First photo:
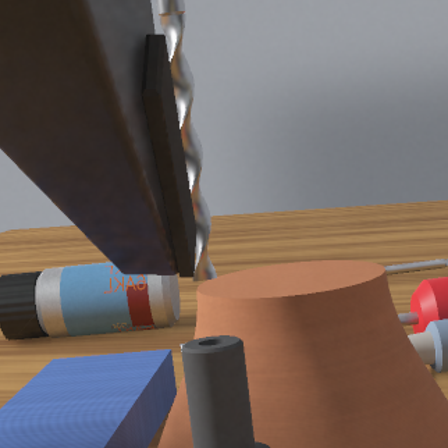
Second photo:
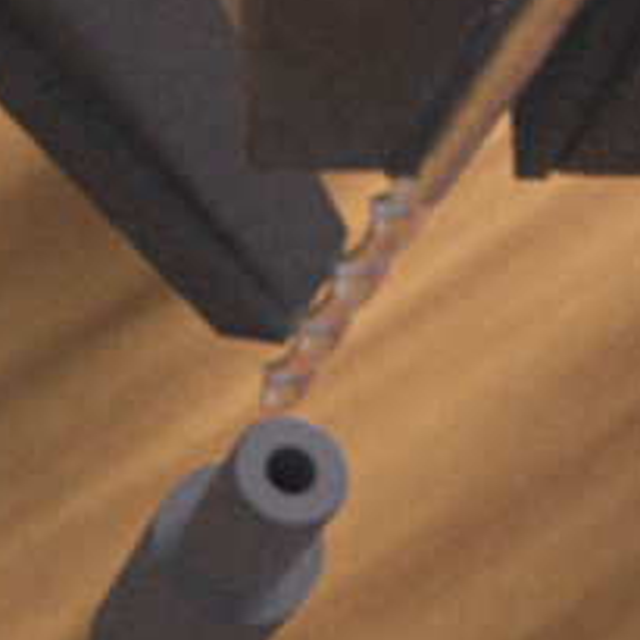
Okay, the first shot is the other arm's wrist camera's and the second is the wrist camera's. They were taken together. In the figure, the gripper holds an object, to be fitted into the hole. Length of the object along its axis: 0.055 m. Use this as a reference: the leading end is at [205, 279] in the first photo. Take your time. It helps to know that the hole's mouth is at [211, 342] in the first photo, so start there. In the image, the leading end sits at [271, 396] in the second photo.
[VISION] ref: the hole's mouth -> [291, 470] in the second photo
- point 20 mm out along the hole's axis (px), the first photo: [192, 179]
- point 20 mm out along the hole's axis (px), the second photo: [376, 353]
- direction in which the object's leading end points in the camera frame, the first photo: [0.12, 0.97, 0.23]
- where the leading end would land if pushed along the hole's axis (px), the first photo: [213, 348]
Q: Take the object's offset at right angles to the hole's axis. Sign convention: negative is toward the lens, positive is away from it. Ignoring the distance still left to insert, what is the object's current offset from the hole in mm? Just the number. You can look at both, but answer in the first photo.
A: -3.6
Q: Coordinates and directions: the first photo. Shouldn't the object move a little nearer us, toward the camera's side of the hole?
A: No
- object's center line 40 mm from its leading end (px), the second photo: [479, 91]
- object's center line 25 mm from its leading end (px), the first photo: [178, 62]
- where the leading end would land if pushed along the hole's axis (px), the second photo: [240, 444]
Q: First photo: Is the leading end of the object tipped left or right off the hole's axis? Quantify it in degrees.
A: right, 0.2 degrees
